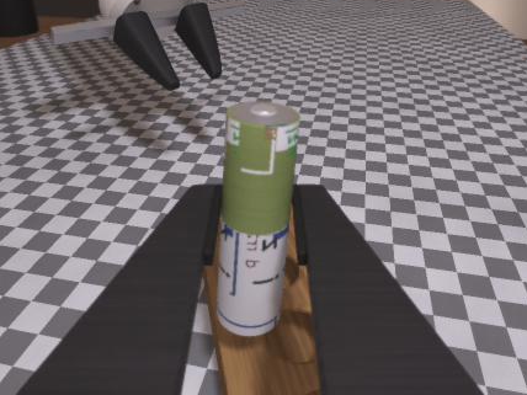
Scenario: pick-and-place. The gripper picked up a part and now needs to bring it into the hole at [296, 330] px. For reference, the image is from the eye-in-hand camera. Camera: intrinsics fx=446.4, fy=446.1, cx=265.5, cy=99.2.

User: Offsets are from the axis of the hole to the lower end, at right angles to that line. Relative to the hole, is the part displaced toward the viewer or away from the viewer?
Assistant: Toward the viewer
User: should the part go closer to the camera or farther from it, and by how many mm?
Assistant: farther from the camera, 6.3 mm
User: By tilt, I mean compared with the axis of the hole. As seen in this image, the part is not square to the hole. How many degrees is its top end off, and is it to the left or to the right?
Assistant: 4 degrees, to the right
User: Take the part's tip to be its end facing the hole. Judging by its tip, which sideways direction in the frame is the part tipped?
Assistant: Left
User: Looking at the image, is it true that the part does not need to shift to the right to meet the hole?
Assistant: No
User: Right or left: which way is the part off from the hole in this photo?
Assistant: It's off to the left.
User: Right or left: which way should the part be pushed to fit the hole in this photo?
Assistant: It should be pushed to the right.
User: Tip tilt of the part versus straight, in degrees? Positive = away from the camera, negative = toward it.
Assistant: -4°
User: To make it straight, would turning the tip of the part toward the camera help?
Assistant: No
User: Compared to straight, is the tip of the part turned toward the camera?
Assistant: Yes
